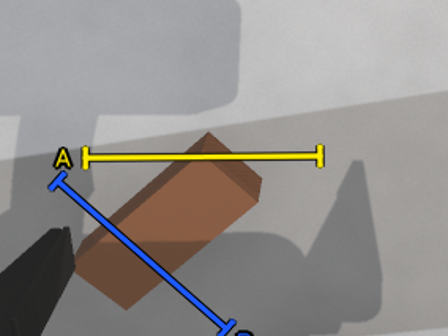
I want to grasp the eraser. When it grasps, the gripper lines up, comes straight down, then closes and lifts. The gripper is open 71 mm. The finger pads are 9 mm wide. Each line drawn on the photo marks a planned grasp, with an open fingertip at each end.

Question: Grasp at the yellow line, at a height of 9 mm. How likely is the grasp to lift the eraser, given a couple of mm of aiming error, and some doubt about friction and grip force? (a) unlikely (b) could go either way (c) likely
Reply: a
